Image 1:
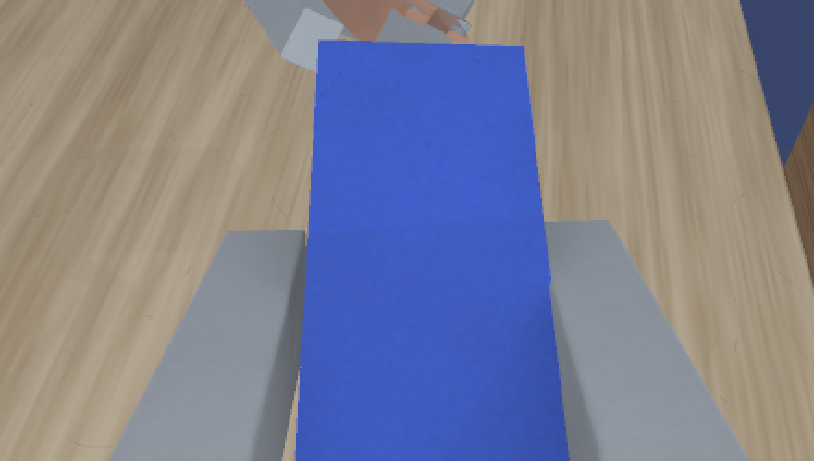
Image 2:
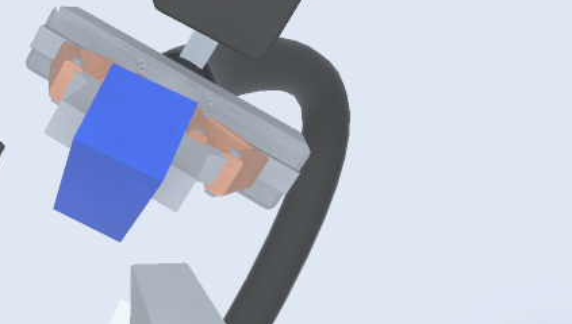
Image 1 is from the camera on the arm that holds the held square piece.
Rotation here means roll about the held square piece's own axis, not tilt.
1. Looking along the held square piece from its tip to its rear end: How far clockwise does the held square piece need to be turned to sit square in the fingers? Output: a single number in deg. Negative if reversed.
6
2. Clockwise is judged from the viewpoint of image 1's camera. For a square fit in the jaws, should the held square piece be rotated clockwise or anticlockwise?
Anticlockwise
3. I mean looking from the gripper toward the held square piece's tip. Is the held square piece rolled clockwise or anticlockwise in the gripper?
Clockwise
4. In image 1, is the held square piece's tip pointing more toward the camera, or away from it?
Away
